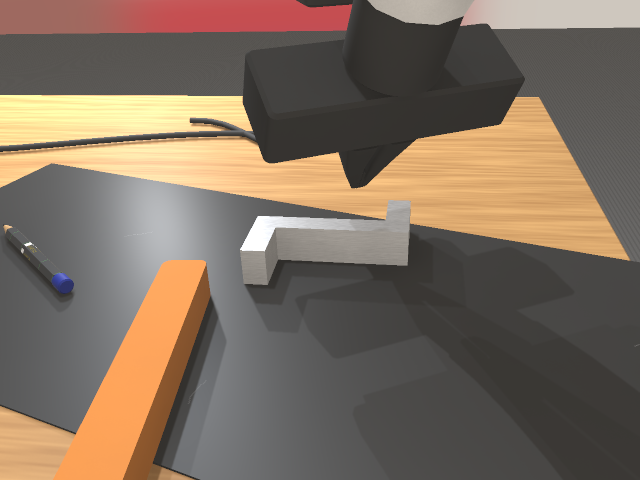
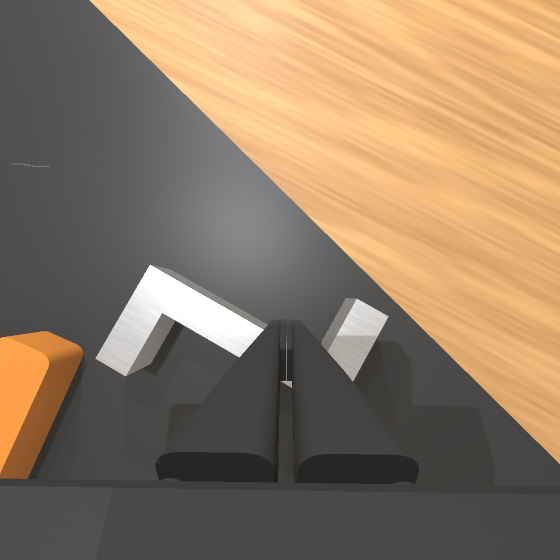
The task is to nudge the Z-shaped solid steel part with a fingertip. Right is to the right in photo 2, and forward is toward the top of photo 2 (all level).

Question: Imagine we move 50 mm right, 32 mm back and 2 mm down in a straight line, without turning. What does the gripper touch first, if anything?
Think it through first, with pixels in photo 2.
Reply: Path of the gripper's tip: [286, 334] to [427, 425]
Height above the table: 52 mm to 49 mm
Nothing is in the way.
Answer: Nothing
